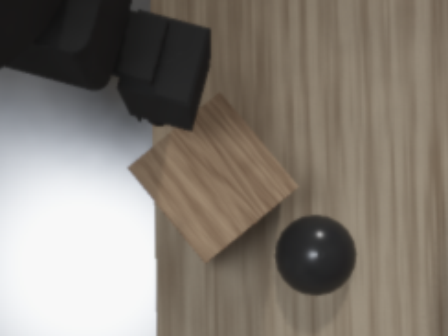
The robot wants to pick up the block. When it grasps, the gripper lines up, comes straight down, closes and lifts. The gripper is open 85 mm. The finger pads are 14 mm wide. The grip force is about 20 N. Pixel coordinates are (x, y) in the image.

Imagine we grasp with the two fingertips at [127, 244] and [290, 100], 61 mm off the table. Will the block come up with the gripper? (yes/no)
yes
